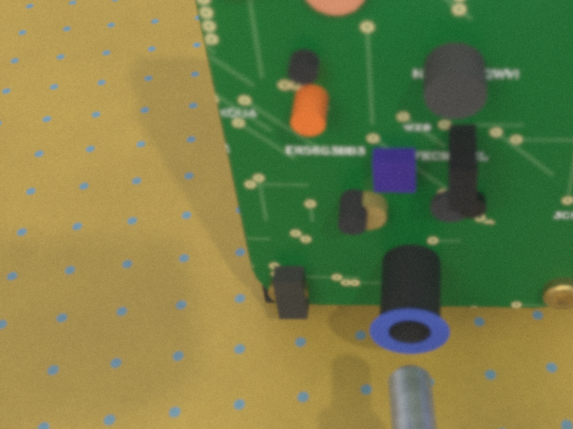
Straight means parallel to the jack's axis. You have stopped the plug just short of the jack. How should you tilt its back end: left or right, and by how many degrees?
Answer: Left, 6°

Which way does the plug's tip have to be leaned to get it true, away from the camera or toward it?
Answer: Toward

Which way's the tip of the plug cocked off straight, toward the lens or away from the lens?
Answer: Away

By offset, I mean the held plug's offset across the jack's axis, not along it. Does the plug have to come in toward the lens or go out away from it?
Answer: out

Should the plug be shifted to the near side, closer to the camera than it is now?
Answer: No

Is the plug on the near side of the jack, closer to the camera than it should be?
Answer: Yes
